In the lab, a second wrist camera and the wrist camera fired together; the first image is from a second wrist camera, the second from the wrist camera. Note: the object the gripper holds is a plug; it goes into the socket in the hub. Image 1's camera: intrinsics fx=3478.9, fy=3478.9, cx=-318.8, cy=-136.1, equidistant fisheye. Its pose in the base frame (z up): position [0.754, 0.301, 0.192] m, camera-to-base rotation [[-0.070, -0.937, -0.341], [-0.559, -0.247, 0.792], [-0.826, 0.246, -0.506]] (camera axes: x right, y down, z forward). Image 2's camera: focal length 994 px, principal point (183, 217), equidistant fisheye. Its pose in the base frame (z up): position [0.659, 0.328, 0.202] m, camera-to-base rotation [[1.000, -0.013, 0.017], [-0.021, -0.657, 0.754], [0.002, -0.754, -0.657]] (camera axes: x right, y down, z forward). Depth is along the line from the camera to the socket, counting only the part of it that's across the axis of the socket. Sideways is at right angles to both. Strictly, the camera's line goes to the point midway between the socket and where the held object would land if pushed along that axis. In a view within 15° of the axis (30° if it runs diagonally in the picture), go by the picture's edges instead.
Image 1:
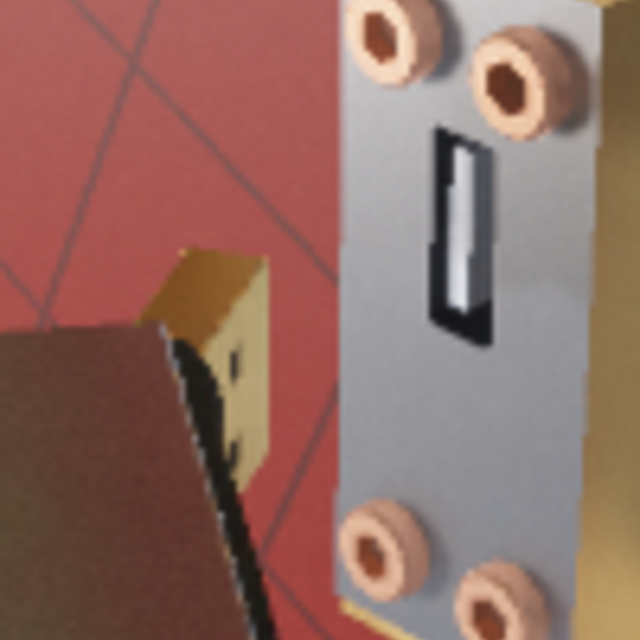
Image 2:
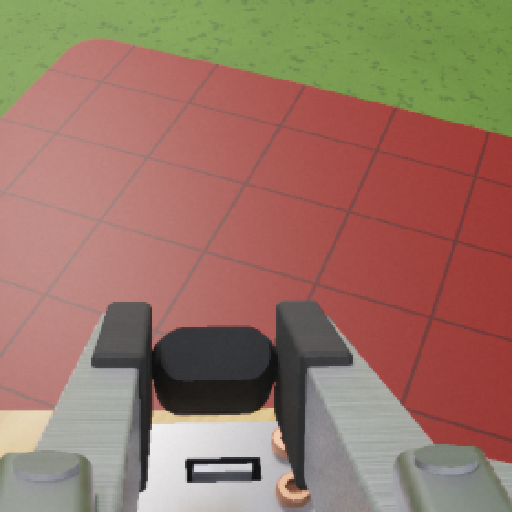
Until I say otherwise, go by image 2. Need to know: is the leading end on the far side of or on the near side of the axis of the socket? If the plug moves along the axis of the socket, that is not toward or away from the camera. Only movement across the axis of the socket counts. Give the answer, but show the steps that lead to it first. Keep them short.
Image 2: leading end at (212, 401), socket at (223, 469)
Image 1: leading end at (229, 349), socket at (462, 238)
Let g be the gap along the axis, d the offset away from image 2's camera, and s the offset to the right in image 2
s ≈ -2.3 mm
In image 2 it looks 10.3 mm out along the axis: 0.57 g + 0.82 d + 0.01 s = 10.3
In image 1 it looks 0.4 mm across the axis (down is positive): -0.65 d - 0.76 s = 0.4
Solving: g = 15.1 mm, d = 2.1 mm
=> Far side
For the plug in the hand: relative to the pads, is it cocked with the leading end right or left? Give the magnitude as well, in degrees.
Right, 1°
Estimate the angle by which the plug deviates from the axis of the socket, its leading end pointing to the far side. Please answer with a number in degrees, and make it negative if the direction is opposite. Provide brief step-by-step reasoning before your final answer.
Leading end at (212, 401)
30 mm back along its center line: (214, 362)
If it were straight, that would be at (217, 258)
The difference has a component of 83.3 px to the near side
At about 5.71 px/mm, that's 83.3 / 5.71 = 14.6 mm
Its back end leans asin(14.6 / 30) = 29° that way, so its leading end points to the far side
=> 29
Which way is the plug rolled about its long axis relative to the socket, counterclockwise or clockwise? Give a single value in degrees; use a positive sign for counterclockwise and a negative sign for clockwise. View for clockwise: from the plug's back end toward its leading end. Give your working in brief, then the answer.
Across its leading end, its midline runs from (172, 401) to (251, 400)
Matched to the socket, that would run from (172, 402) to (251, 400)
So it's rolled about 1° clockwise
=> -1
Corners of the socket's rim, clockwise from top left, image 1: (432, 122), (496, 149), (490, 353), (428, 323)
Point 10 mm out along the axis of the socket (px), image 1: (331, 297)
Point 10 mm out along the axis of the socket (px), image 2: (225, 433)
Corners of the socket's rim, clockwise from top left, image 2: (184, 458), (260, 456), (262, 481), (185, 482)
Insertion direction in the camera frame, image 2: [0.00, 0.75, 0.66]
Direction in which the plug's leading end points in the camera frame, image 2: [0.02, 0.34, 0.94]
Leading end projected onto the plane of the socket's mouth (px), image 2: (209, 458)
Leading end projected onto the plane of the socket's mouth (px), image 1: (432, 259)
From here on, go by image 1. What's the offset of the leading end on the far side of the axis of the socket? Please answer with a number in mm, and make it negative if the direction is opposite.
3.1
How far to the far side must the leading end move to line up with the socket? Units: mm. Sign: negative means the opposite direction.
-3.1
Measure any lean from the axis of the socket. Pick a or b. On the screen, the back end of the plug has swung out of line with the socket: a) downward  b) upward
a
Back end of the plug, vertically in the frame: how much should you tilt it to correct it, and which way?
18°, up
